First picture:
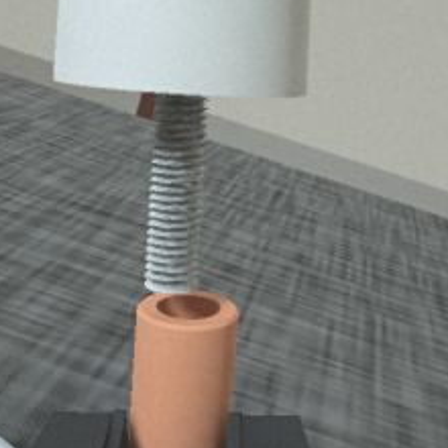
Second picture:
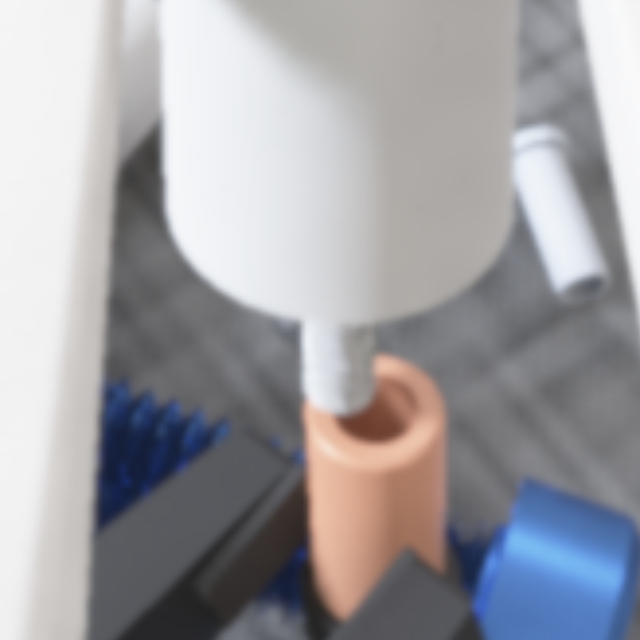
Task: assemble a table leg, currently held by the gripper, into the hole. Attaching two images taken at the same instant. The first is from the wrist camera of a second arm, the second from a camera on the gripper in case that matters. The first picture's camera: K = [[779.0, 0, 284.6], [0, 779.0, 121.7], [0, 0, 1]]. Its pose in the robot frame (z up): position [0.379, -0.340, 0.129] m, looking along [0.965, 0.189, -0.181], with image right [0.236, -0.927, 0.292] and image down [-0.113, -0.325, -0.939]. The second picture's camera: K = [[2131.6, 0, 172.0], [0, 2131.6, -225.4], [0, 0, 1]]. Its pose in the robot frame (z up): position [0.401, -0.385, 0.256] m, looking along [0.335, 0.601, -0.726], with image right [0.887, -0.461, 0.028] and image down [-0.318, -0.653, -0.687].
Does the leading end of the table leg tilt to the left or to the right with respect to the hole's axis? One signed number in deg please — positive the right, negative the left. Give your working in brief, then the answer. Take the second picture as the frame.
Leading end at [340, 387]
30 mm back along its center line: [339, 116]
If it were straight, that would be at [329, 129]
The difference has a component of 10.1 px to the right
At about 13.32 px/mm, that's 10.1 / 13.32 = 0.8 mm
Its back end leans asin(0.8 / 30) = 2° that way, so its leading end points to the left
Final answer: -2
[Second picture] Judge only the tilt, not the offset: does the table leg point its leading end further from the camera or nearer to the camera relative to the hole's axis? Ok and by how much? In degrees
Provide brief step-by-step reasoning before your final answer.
If it were straight, the table leg would be seen about 38° from end-on
It's seen about 41° from end-on
Its back end leans 41 - 38 = 3° further from the camera, so its leading end points nearer to the camera
Final answer: nearer, 3 degrees
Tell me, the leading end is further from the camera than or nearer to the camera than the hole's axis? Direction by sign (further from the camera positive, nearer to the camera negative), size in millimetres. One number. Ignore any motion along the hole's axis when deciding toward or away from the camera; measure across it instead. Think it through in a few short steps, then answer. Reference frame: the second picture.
The second picture: leading end at [340, 387], hole at [375, 408]
The first picture: leading end at [171, 286], hole at [188, 306]
Let g be the gap along the axis, d the offset away from the second picture's camera, and s the offset to the right in the second picture
s ≈ -2.8 mm
In the second picture it looks 1.7 mm out along the axis: 0.61 g + 0.79 d + 0.01 s = 1.7
In the first picture it looks 2.0 mm out along the axis: 0.93 g + 0.28 d + 0.24 s = 2.0
Solving: g = 2.9 mm, d = 0.0 mm
Final answer: 0.0
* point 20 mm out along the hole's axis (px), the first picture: [201, 132]
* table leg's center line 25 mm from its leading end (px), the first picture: [184, 59]
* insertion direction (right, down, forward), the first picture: [-0.09, 0.99, 0.14]
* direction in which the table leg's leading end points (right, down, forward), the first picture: [-0.07, 0.99, 0.09]
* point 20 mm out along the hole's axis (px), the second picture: [370, 245]
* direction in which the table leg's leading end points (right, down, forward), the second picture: [0.04, 0.84, 0.54]
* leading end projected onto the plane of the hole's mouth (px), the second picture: [341, 410]
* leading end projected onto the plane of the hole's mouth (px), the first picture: [169, 312]
